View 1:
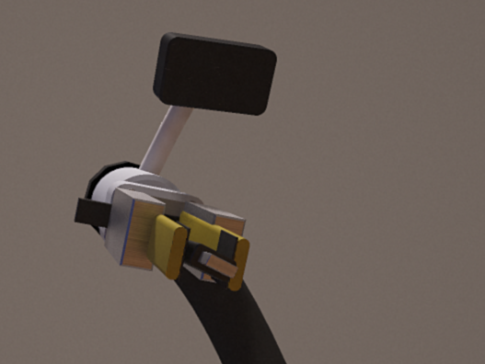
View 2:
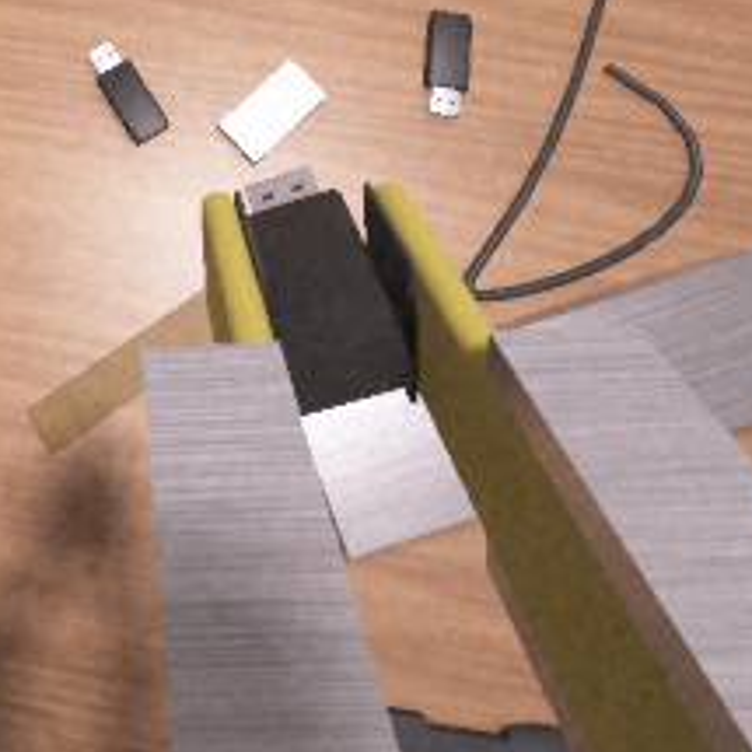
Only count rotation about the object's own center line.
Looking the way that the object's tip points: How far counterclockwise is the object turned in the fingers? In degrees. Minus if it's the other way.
16

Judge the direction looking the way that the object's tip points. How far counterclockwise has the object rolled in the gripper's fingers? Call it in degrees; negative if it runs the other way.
16

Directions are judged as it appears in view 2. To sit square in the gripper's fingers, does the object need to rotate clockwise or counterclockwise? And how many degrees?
16 degrees clockwise

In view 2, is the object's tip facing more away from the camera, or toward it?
Away

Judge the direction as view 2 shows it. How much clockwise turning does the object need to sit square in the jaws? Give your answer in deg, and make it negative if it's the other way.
16
